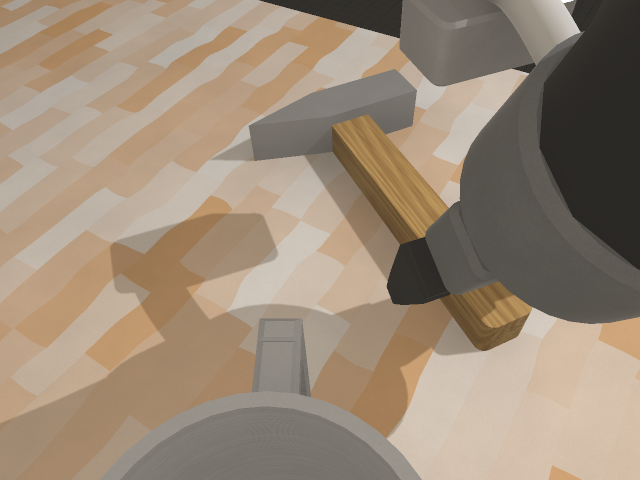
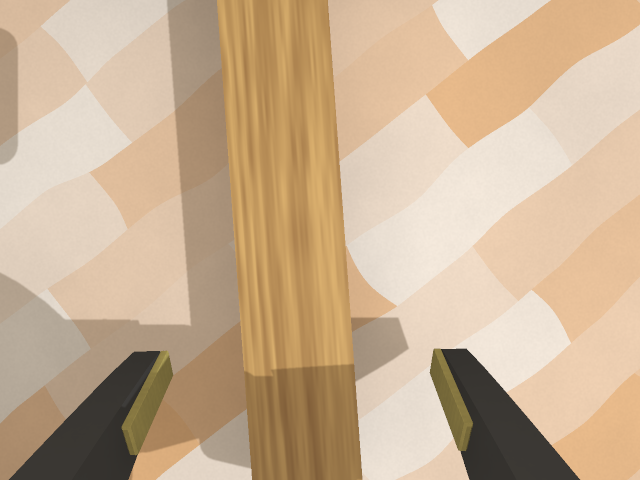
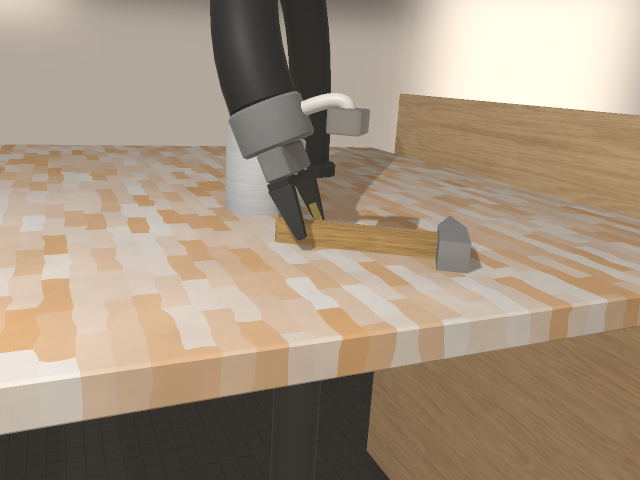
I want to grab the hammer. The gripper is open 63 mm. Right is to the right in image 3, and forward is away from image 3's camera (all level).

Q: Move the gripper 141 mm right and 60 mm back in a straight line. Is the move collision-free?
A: No.
